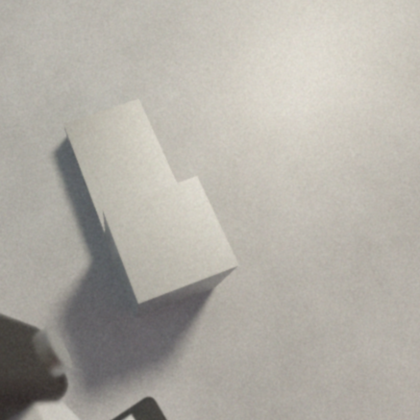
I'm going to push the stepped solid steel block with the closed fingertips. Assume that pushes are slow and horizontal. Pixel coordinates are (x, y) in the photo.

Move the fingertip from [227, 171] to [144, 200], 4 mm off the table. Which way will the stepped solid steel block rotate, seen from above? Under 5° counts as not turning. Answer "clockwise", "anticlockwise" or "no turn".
anticlockwise
